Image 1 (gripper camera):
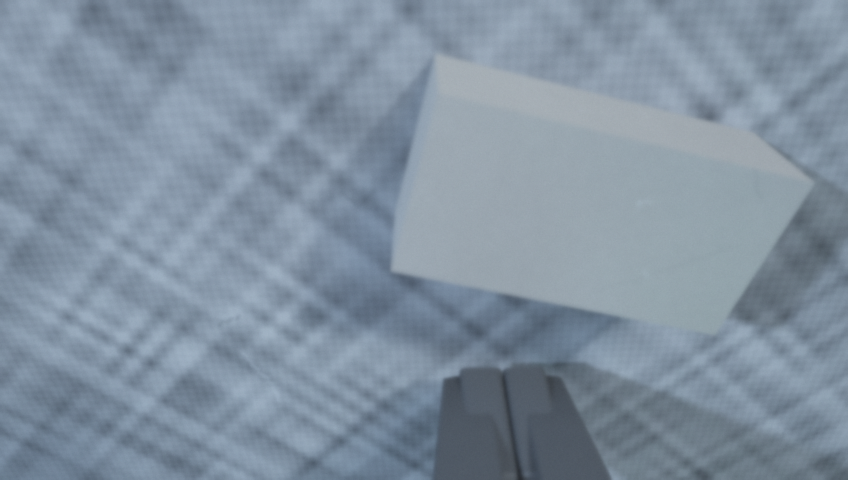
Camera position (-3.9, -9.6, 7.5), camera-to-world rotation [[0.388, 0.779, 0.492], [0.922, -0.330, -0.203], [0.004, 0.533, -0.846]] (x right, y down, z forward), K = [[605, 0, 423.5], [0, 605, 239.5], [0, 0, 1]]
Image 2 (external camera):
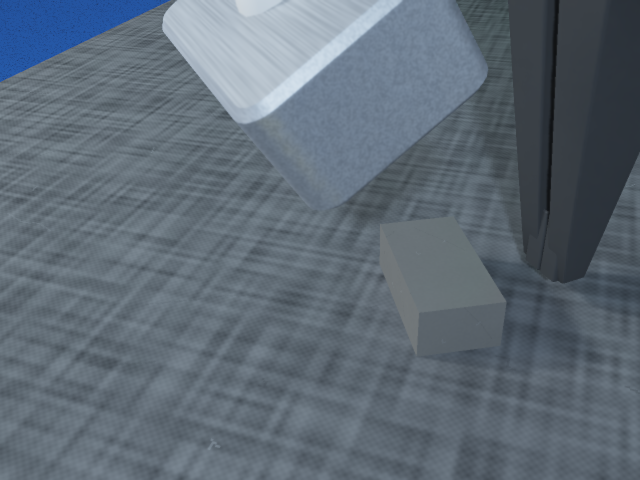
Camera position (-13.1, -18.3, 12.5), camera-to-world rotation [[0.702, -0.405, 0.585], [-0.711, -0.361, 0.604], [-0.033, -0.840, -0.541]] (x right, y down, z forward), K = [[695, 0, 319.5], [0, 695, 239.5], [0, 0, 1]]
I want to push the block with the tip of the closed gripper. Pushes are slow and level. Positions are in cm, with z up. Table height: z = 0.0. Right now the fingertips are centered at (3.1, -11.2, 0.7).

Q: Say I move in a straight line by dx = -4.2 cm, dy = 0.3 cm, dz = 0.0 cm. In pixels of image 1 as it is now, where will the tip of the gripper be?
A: (413, 152)

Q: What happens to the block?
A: It slides, and turns clockwise by about 40° (seen from above).
